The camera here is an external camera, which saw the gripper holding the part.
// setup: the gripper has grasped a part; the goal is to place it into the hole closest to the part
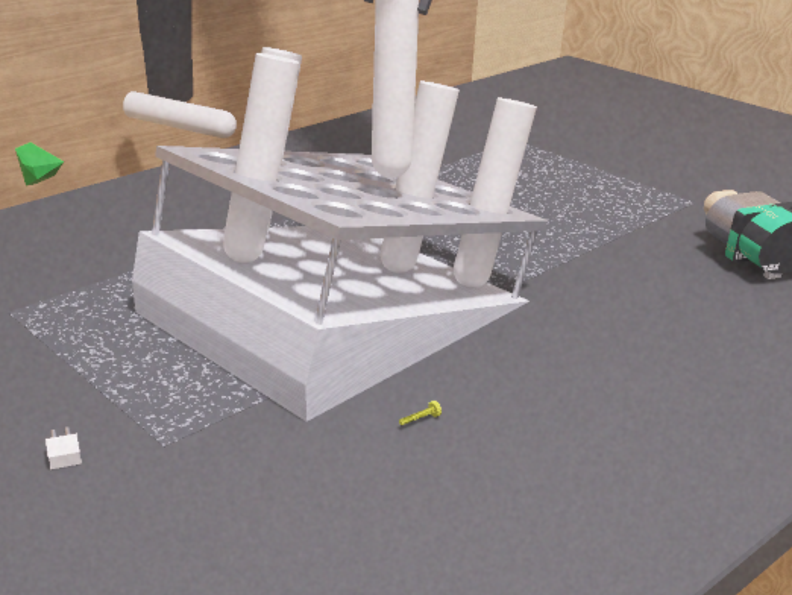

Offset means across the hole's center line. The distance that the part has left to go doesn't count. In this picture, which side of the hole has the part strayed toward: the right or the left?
It has strayed toward the right.

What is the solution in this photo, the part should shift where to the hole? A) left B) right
A

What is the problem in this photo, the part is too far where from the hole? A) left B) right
B

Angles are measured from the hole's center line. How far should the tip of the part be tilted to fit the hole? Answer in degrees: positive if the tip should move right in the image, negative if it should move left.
-11°

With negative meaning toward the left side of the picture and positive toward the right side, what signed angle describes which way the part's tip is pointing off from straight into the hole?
+11°
